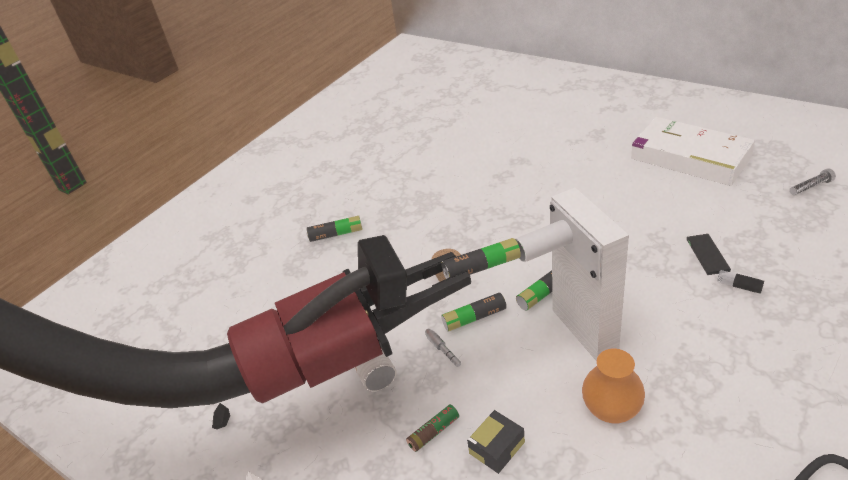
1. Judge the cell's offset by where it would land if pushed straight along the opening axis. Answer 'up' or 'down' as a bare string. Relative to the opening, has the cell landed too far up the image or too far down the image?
up
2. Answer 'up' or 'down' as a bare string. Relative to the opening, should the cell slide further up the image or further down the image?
down
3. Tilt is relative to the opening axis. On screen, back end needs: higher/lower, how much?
Lower, 3°
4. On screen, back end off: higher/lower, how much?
Higher, 3°
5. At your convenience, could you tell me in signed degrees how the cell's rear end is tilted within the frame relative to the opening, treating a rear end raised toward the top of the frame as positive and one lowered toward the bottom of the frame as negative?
+3°
